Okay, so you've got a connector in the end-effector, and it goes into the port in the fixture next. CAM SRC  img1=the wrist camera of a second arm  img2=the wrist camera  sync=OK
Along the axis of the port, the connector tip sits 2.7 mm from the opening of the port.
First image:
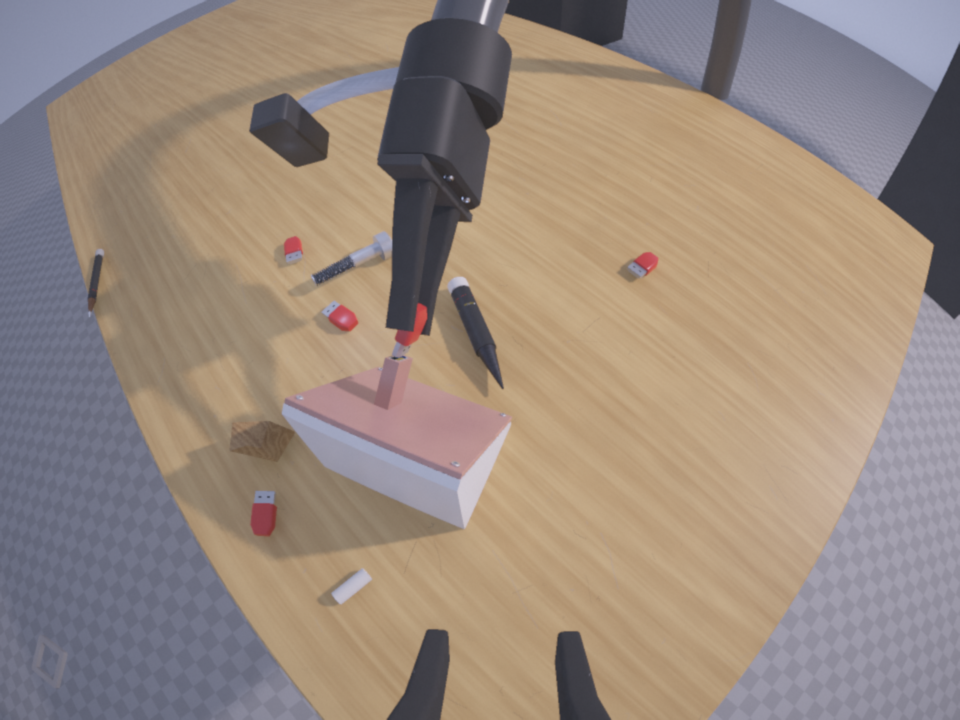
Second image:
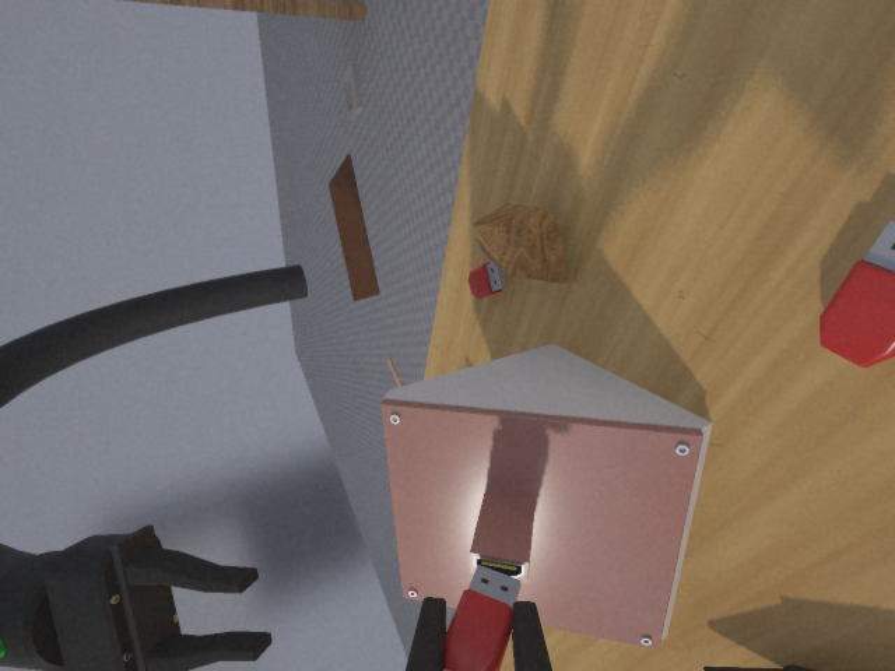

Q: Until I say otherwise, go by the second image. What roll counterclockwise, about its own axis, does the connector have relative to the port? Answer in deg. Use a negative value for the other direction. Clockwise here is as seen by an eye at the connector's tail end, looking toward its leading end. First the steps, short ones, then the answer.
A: Across its leading end, its midline runs from (478, 567) to (521, 583)
Matched to the port, that would run from (478, 567) to (521, 583)
So it's rolled about 0°
Answer: 0

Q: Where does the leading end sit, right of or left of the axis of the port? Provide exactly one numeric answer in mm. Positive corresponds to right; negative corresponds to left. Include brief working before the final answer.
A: Leading end at (499, 575), port at (498, 568)
Gap along the axis ≈ 2.7 mm
Pushed straight in, it lands at (500, 568)
Its miss has a component of 2.3 px right
Scale that way ≈ 3.24 px/mm
Offset = 2.3 / 3.24 = 0.7 mm
Answer: 0.7

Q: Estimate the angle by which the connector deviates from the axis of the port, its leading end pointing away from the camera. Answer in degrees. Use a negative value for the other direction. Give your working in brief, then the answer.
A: If it were straight, the connector would be seen about 51° from end-on
It's seen about 64° from end-on
Its tail end leans 64 - 51 = 13° away from the camera, so its leading end points toward the camera
Answer: -13

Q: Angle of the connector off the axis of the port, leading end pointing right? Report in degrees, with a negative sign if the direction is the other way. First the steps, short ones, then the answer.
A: Leading end at (499, 575)
20 mm back along its center line: (475, 642)
If it were straight, that would be at (489, 638)
The difference has a component of 12.6 px left
At about 3.74 px/mm, that's 12.6 / 3.74 = 3.4 mm
Its tail end leans asin(3.4 / 20) = 10° that way, so its leading end points right
Answer: 10
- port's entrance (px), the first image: (399, 357)
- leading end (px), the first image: (400, 353)
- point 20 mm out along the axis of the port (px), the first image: (407, 323)
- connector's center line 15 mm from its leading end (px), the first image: (409, 330)
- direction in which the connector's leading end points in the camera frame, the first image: [-0.39, 0.80, 0.45]
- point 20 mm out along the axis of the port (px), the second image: (488, 628)
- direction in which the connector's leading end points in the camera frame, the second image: [0.41, -0.53, 0.74]
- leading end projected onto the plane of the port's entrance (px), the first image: (399, 357)
